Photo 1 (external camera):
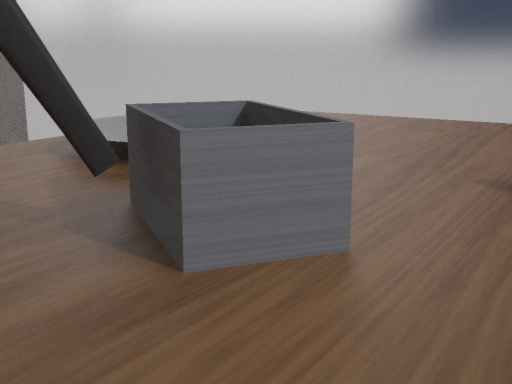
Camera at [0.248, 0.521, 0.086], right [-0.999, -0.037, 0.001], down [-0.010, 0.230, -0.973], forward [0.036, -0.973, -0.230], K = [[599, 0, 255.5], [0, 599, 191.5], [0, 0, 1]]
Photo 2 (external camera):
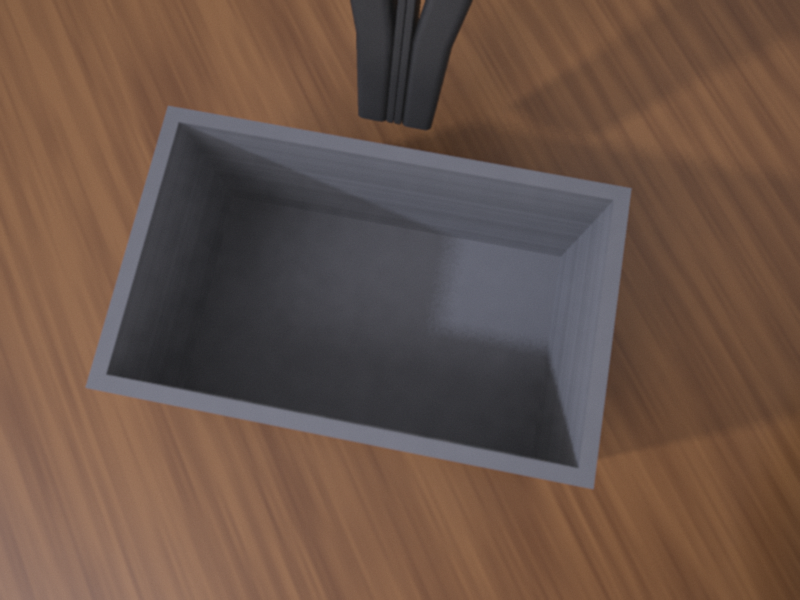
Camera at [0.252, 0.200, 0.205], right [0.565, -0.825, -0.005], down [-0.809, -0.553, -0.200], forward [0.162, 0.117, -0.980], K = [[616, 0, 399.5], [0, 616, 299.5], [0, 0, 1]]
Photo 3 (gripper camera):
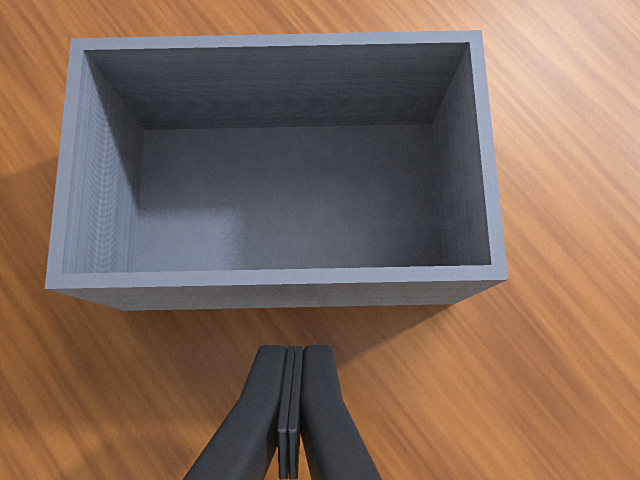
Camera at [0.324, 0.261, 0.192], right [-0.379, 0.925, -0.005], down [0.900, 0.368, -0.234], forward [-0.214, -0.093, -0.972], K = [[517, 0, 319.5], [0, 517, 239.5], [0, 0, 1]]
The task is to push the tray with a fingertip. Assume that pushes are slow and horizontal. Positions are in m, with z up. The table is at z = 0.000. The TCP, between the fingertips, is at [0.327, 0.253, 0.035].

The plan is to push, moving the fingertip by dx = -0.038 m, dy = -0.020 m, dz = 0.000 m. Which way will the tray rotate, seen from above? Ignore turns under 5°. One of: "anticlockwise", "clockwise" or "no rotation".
no rotation

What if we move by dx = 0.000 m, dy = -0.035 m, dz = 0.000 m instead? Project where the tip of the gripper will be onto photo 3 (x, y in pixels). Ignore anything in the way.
[187, 319]

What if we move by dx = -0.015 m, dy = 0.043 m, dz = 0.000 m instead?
[451, 373]

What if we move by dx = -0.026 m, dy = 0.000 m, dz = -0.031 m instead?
[328, 296]

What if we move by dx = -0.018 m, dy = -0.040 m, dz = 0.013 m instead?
[188, 252]

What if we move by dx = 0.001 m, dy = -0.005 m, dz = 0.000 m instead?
[277, 361]

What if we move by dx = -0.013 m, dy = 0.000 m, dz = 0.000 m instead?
[312, 325]
